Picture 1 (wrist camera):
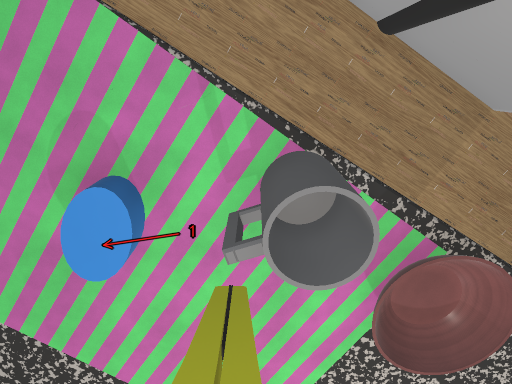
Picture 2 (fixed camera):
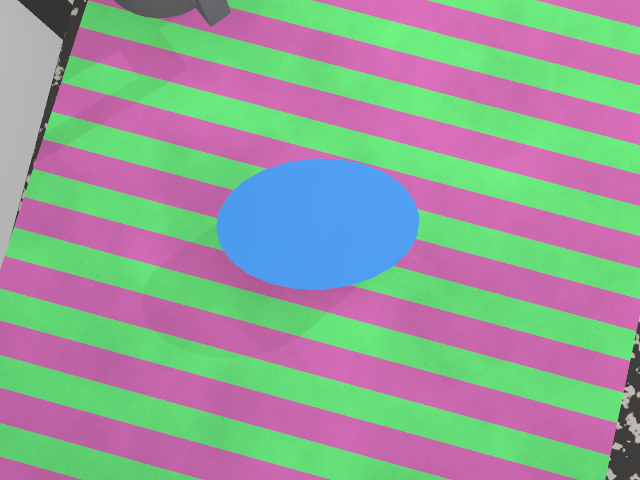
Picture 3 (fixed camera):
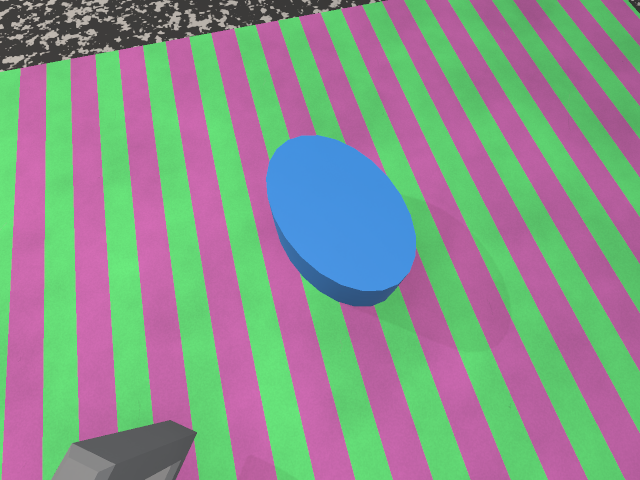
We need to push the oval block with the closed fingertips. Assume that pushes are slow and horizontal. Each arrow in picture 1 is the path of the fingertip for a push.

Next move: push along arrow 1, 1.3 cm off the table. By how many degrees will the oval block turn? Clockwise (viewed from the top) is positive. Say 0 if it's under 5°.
39

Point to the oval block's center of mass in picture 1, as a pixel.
[105, 228]
